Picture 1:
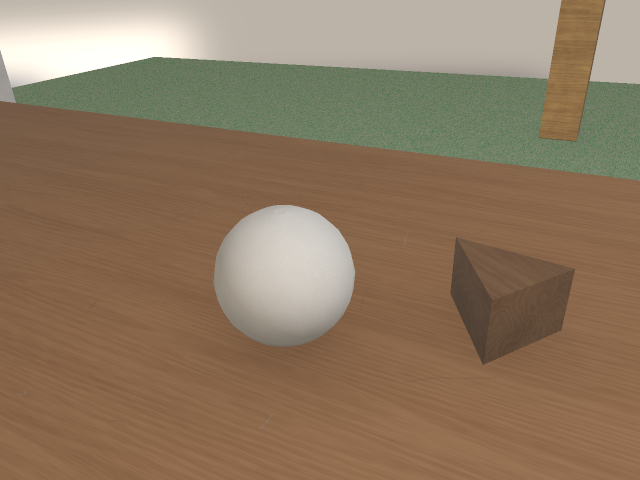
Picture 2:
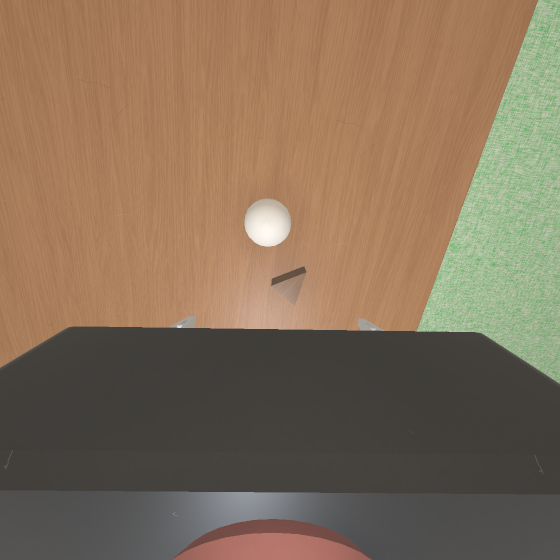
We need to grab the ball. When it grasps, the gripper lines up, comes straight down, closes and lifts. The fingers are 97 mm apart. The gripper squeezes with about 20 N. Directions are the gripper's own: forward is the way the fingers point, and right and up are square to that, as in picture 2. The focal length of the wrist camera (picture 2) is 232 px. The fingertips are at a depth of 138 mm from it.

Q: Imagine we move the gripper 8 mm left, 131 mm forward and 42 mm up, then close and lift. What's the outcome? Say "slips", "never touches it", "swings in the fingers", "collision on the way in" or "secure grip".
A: secure grip

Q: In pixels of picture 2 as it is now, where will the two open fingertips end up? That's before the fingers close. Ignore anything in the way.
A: (226, 225) and (316, 227)

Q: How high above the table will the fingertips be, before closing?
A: 32 mm
